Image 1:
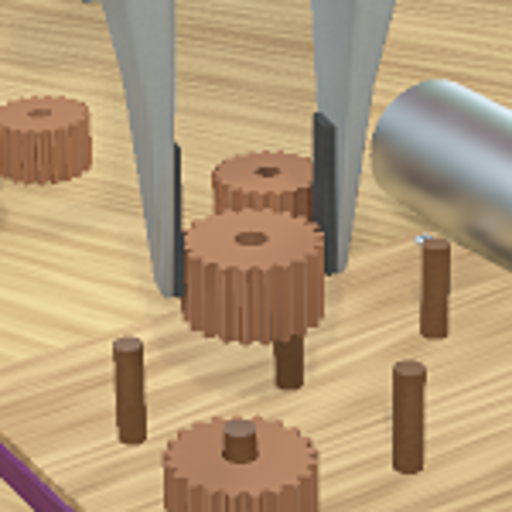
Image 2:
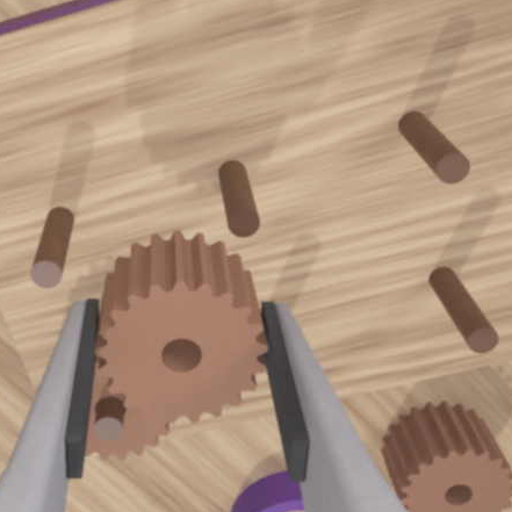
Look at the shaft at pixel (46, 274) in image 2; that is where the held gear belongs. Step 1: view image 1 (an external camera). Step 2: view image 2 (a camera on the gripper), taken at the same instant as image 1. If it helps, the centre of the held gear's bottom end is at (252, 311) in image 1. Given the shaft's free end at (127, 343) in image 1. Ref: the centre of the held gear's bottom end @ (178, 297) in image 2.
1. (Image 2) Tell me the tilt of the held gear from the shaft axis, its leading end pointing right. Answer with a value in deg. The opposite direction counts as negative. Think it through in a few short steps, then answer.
Leading end at (178, 297)
10 mm back along its center line: (180, 335)
If it were straight, that would be at (180, 335)
The difference has a component of 0.0 px right
At about 6.43 px/mm, that's 0.0 / 6.43 = 0.0 mm
Its back end leans asin(0.0 / 10) = 0° that way
Answer: 0
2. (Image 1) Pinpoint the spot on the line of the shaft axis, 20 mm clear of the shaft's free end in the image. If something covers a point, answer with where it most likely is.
(122, 243)
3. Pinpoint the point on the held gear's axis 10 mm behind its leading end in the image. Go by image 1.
(251, 261)
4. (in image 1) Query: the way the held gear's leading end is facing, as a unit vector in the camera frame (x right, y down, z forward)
[0.08, 0.92, 0.39]
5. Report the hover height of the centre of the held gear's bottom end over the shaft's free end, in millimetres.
3.7 mm
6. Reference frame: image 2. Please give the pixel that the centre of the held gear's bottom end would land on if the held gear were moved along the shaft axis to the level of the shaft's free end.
(178, 285)
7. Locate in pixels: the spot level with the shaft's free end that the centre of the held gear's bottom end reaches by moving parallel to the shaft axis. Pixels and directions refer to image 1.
(252, 329)
